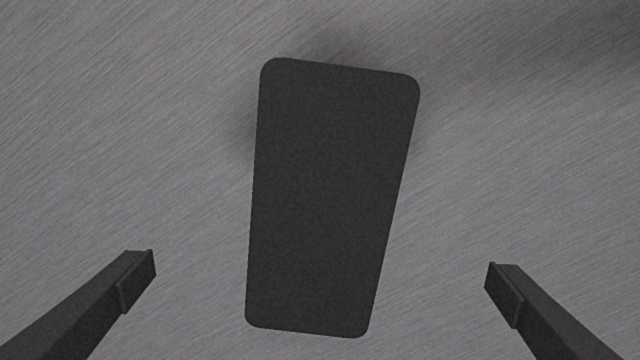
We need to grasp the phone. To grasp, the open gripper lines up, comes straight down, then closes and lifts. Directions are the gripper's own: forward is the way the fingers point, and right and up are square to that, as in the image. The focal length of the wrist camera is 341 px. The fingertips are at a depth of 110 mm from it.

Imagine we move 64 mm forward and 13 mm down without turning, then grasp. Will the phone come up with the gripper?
Yes.

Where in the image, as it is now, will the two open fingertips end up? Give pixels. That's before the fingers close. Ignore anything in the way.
(217, 212) and (425, 219)

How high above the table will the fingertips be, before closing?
6 mm

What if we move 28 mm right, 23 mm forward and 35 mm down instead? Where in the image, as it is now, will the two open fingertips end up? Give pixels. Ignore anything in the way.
(257, 303) and (511, 312)

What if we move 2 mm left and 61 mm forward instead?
(209, 191) and (426, 198)

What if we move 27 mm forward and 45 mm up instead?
(173, 108) and (478, 118)

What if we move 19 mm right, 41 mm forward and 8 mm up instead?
(242, 192) and (492, 201)

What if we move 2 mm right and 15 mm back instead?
(139, 291) and (517, 305)

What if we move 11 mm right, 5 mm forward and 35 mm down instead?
(203, 336) and (491, 348)
